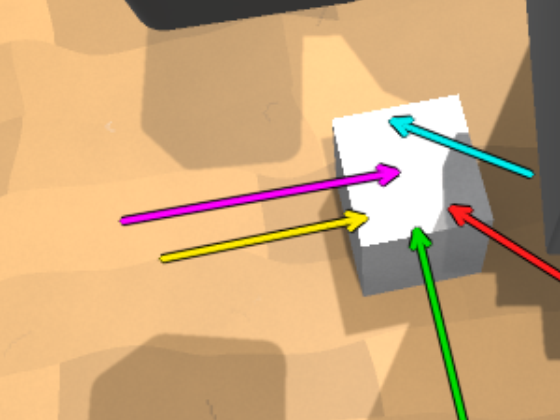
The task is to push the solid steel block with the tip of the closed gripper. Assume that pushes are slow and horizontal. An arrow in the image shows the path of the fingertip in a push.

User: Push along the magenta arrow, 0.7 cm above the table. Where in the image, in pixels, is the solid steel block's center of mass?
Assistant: [409, 198]

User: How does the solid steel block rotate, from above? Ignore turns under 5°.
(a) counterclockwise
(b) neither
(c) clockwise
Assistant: c
